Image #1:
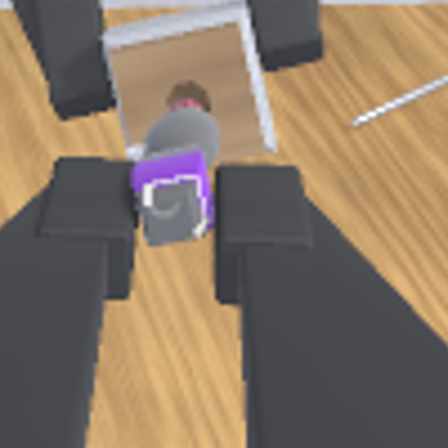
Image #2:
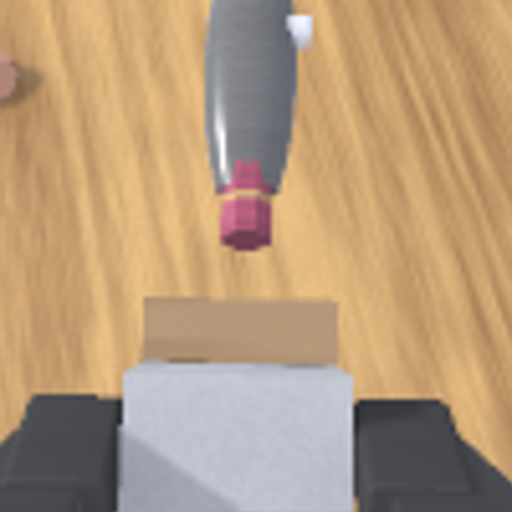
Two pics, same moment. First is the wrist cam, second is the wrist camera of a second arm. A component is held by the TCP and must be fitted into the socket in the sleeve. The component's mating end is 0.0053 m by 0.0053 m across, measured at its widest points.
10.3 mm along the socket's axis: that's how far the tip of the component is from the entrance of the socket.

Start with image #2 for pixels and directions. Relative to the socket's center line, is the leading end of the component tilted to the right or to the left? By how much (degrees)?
0°
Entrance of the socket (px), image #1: (187, 104)
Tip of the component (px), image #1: (185, 117)
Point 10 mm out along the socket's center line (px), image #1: (185, 116)
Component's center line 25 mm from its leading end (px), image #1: (180, 152)
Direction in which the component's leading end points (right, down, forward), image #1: [0.05, -0.22, 0.97]
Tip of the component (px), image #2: (246, 240)
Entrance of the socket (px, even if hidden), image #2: (242, 332)
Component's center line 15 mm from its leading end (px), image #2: (249, 111)
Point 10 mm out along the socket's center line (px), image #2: (245, 243)
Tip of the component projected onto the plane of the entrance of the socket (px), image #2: (243, 332)
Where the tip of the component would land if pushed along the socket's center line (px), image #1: (187, 104)
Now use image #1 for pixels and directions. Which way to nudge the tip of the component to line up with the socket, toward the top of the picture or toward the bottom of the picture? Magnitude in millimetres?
0.1 mm up
